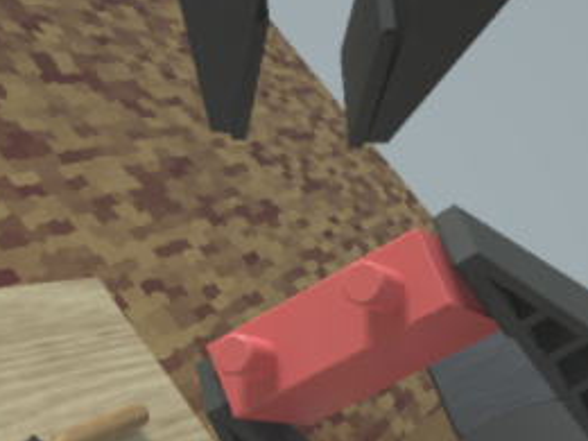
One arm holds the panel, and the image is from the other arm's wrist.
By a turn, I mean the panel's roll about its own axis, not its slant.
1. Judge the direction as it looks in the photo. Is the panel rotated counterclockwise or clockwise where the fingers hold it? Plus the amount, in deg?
clockwise, 4°
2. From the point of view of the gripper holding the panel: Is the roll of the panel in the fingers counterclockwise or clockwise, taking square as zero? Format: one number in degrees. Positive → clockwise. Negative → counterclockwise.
-4
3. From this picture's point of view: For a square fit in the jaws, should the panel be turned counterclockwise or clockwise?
counterclockwise
